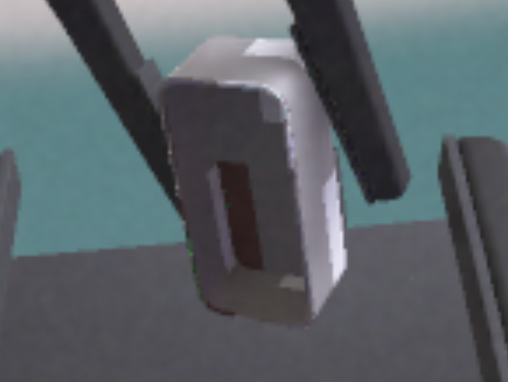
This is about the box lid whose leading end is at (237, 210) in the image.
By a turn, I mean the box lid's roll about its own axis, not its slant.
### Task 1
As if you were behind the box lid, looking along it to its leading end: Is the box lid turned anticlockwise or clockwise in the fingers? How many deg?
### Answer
Anticlockwise, 19°

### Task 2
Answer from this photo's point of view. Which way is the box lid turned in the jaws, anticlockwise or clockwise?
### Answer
Clockwise
